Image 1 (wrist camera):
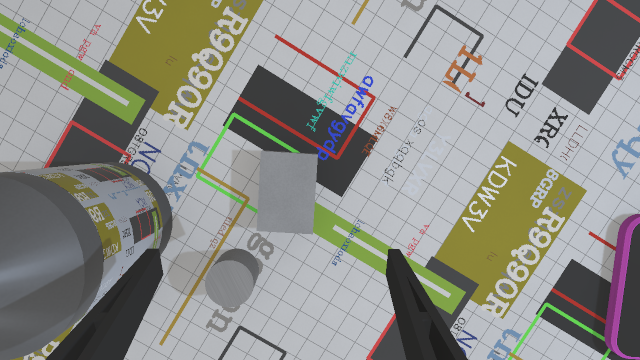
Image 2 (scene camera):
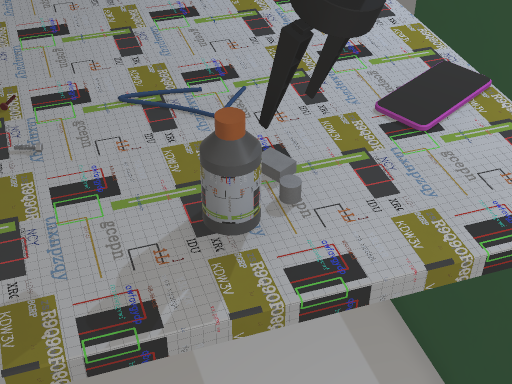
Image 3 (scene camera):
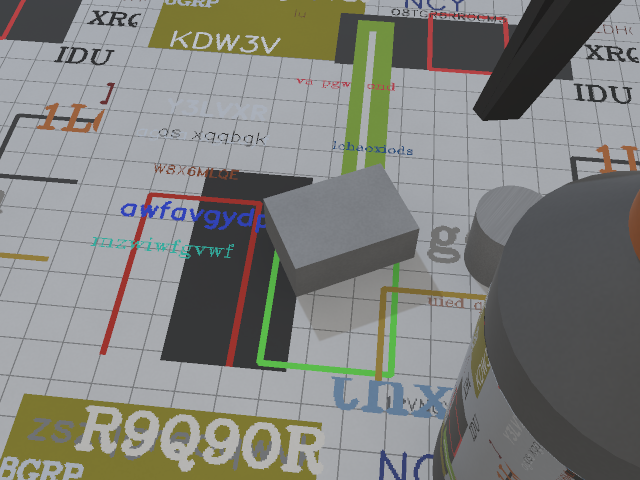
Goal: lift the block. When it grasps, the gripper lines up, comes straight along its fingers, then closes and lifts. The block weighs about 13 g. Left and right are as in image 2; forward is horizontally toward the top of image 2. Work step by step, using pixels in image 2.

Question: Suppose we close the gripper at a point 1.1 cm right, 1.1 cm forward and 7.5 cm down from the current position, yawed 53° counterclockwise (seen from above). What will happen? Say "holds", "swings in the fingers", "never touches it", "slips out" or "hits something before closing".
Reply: Open fingertips: (285, 145) and (303, 183)
Their height above the table: 0.7 cm
Way in: clear.
The fingers overlap it by 0.7 cm from their tips.
They meet a corner or a slope.
That's too steep for friction to hold.
Answer: slips out
